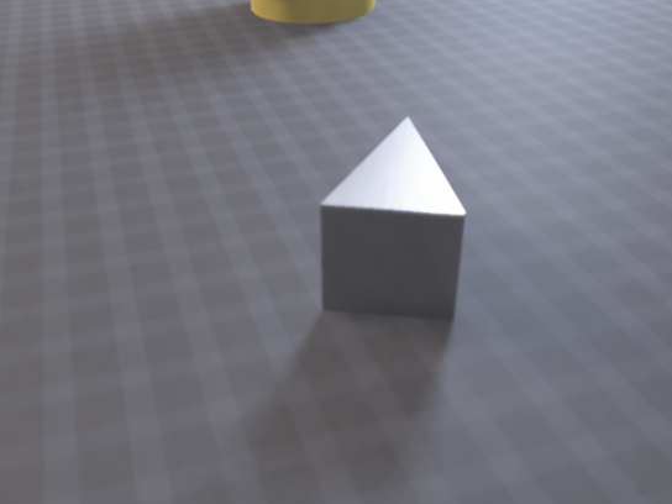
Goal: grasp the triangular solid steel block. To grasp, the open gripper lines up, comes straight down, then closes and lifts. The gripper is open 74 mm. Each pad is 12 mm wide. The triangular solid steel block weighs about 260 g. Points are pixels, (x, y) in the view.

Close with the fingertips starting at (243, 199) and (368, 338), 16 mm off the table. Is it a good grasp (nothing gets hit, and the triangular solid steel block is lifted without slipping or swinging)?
No
